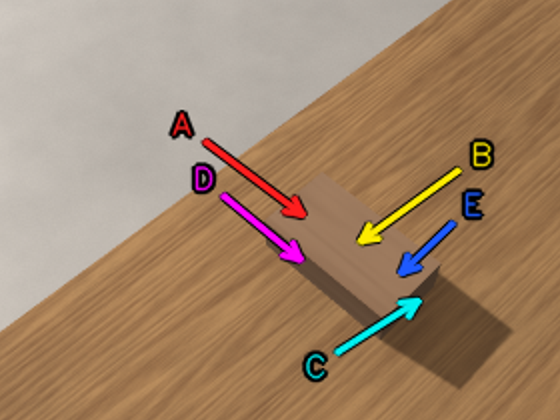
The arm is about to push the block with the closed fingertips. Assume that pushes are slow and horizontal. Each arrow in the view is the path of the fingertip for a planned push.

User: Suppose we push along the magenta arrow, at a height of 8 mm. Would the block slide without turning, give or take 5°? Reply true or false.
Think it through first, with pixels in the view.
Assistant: The push goes from (223, 196) to (300, 259).
In the view, it goes mostly right.
The center of mass is at (350, 253).
The push's line passes below the center of mass.
Pushing right, below the center of mass, turns it counterclockwise.
Answer: false
